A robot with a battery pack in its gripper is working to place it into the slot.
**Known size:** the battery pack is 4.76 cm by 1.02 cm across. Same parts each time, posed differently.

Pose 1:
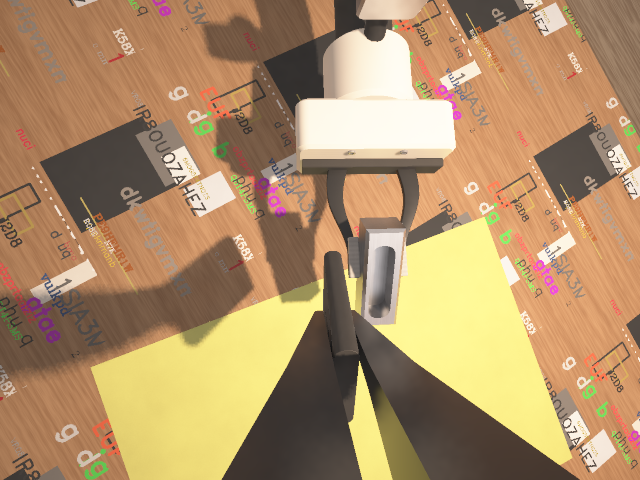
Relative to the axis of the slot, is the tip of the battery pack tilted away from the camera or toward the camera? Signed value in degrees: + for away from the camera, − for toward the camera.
-6.2
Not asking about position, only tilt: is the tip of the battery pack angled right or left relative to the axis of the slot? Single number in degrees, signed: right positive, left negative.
4.2
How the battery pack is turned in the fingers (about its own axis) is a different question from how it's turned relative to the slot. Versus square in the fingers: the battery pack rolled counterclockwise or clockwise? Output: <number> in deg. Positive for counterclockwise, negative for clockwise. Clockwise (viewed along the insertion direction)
0.1
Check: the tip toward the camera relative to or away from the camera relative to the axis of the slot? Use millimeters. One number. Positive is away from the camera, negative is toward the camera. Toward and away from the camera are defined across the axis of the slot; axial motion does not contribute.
-14.1
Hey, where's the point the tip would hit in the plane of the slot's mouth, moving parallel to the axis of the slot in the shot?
(330, 280)

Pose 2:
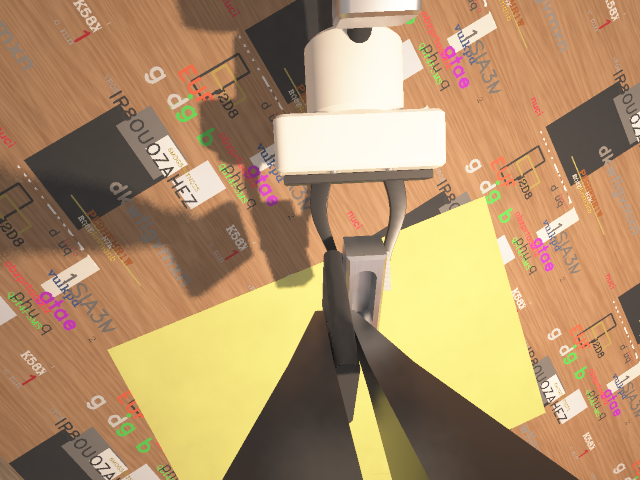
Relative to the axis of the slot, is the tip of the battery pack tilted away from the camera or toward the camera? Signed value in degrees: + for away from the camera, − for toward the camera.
0.0
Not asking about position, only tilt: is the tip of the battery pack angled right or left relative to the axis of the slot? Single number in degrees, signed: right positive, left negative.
0.0
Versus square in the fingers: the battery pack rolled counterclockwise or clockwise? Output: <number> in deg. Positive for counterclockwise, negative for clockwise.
0.0
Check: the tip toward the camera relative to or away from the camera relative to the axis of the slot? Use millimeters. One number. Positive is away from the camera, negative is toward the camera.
-25.1
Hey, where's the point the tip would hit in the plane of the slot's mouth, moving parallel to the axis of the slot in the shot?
(330, 277)

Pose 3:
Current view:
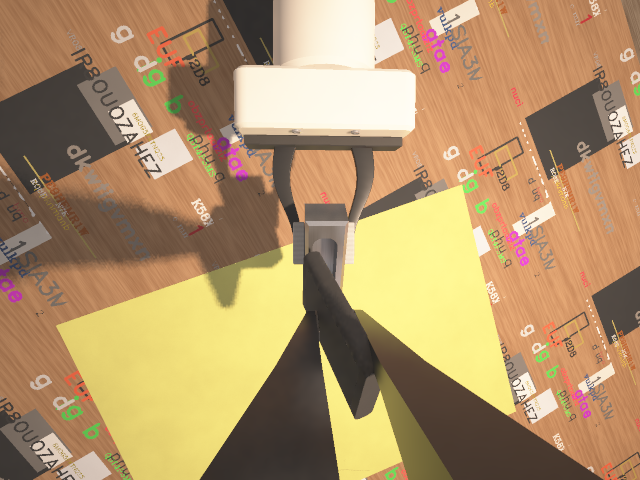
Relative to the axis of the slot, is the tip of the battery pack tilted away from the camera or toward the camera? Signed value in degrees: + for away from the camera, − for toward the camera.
-9.1
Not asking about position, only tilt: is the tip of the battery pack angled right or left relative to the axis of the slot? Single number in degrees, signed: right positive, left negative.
-18.9
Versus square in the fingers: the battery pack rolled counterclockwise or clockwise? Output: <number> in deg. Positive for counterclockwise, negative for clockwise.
-1.3
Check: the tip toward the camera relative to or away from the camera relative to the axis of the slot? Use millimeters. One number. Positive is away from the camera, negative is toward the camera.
-1.4
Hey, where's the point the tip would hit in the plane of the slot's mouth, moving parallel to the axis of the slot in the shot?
(310, 272)

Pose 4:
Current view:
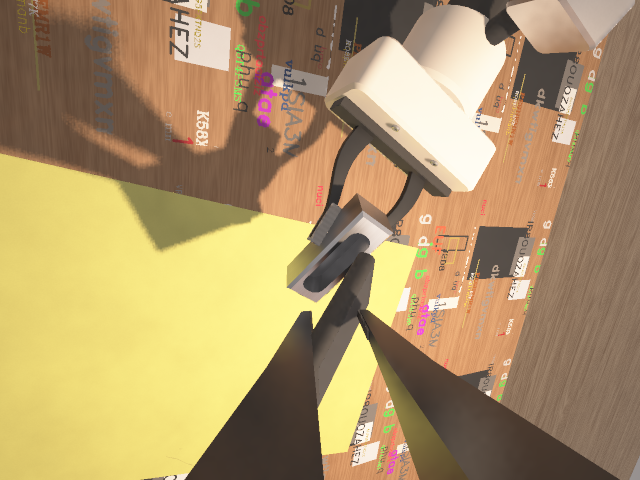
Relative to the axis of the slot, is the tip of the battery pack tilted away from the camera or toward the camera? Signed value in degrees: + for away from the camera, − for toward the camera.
-2.4
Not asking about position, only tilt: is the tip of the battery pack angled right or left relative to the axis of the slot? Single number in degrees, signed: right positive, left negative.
31.3
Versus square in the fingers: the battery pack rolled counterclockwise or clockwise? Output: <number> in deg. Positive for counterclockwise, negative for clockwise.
2.6
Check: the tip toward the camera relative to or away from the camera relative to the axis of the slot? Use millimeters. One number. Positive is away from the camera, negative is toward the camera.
10.9
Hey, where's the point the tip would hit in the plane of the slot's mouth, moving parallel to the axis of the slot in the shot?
(362, 273)

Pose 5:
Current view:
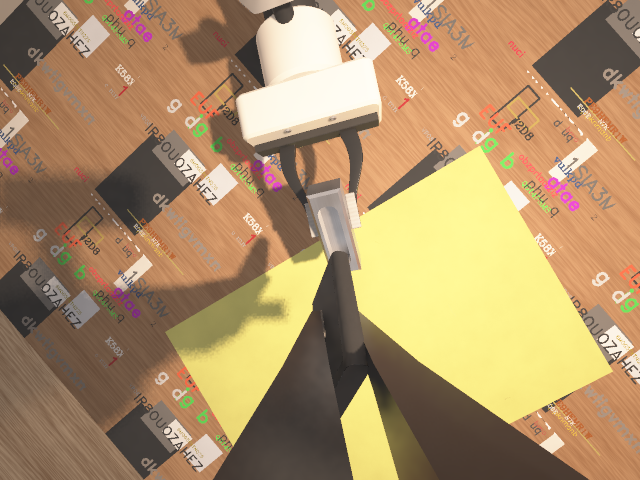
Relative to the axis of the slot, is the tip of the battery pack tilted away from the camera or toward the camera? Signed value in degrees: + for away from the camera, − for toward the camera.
-5.2
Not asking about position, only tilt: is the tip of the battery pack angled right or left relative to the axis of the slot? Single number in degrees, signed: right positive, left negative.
-6.5
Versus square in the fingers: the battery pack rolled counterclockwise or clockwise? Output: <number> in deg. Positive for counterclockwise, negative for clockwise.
-15.1
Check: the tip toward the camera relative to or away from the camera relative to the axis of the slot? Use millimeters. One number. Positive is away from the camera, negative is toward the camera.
0.8
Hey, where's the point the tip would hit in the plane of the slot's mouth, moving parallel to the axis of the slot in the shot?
(331, 239)

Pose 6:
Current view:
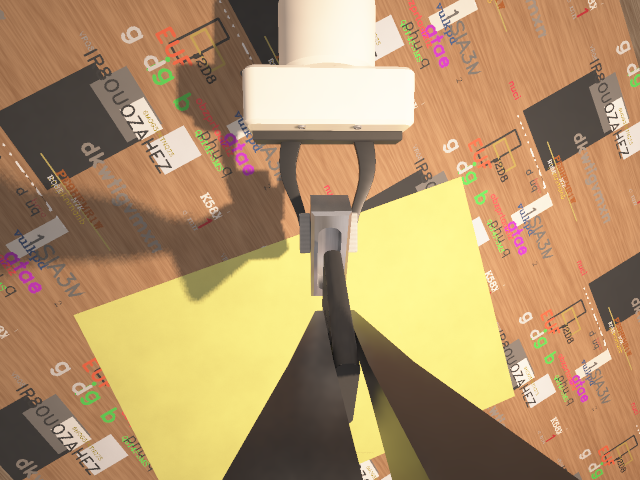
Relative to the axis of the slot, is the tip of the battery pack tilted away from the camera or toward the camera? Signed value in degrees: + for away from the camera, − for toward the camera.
0.0
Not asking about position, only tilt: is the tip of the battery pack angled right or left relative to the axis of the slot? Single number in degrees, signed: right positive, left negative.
0.0
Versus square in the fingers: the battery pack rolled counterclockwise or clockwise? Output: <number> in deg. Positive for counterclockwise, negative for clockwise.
0.0
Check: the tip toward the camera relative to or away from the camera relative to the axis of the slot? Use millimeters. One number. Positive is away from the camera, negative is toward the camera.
0.0
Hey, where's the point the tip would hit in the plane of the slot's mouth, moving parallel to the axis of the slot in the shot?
(328, 260)

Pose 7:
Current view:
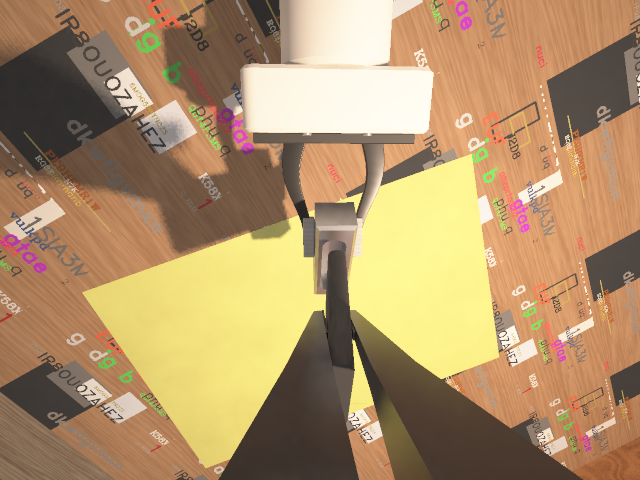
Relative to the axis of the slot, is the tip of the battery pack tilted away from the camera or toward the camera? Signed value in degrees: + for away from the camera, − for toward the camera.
12.1
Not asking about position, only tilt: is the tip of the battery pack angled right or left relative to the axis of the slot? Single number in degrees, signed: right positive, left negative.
2.4
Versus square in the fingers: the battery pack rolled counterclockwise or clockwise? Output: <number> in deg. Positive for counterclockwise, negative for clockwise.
-0.4
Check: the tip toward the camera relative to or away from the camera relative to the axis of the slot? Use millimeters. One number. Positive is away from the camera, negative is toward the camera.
-7.3
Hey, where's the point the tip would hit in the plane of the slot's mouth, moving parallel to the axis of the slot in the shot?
(333, 260)

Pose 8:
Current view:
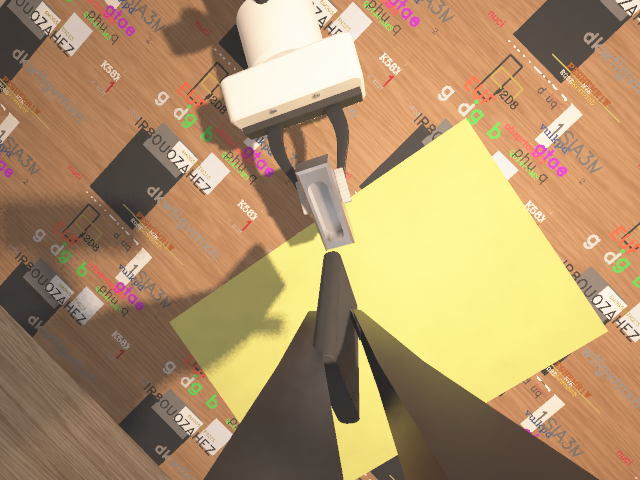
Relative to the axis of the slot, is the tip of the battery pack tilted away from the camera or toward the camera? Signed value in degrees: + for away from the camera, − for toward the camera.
-0.5
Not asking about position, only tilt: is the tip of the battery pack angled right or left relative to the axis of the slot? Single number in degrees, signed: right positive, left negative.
3.1
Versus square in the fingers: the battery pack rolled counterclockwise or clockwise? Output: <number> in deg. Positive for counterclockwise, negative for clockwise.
18.3
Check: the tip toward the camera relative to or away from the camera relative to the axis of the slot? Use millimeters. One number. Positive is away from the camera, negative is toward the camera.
14.7
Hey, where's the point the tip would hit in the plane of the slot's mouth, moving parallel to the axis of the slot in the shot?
(338, 229)
